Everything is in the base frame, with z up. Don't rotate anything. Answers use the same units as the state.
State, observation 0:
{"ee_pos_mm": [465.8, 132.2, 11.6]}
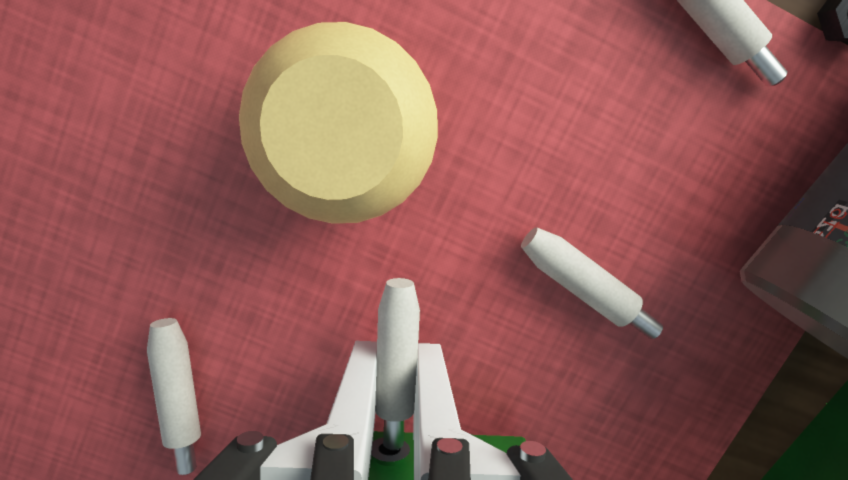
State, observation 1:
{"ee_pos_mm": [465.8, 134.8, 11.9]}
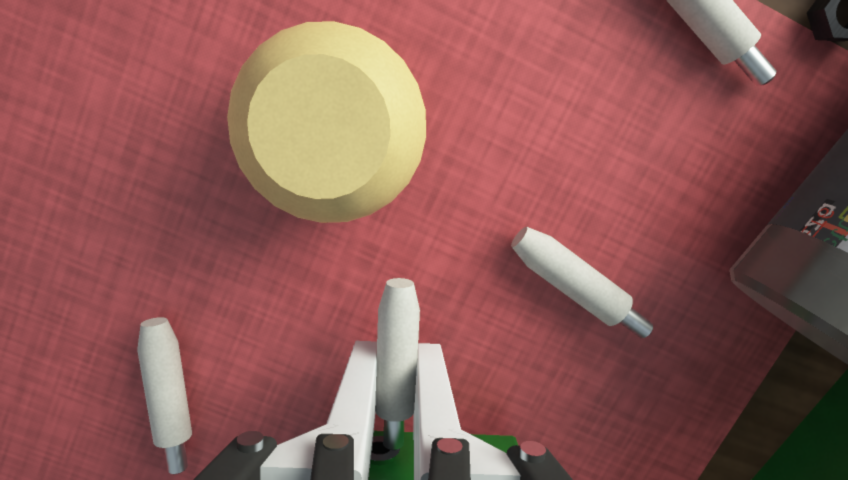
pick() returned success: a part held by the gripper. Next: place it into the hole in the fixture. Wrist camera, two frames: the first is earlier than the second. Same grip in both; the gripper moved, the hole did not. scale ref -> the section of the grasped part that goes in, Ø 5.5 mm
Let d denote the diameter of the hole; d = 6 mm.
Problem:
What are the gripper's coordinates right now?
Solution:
[465.8, 134.8, 11.9]
